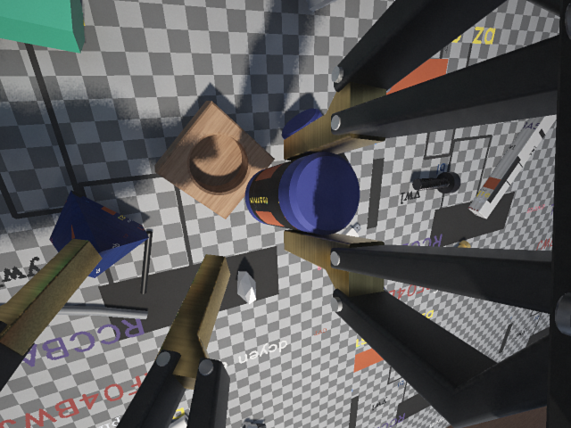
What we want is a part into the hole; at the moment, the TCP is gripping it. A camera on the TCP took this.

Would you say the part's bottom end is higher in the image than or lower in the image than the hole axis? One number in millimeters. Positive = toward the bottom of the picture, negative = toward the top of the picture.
+12.2
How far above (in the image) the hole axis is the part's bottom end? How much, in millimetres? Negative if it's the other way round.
-12.2
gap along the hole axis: 41.3 mm
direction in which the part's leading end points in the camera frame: [-0.42, -0.03, 0.91]
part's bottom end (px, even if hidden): x=271, y=196
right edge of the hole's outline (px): x=248, y=162
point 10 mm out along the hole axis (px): x=223, y=168
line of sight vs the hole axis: 15.5°
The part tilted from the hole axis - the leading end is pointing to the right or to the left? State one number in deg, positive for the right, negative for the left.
-3.2
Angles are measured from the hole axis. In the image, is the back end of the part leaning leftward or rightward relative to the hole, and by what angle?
Rightward, 3.2°
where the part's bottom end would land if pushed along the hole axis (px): x=251, y=179
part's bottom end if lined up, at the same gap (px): x=234, y=180
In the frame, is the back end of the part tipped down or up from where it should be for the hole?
up
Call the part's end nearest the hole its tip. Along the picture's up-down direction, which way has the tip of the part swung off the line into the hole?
Downward
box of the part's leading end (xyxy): [247, 172, 293, 221]
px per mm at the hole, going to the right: 1.5
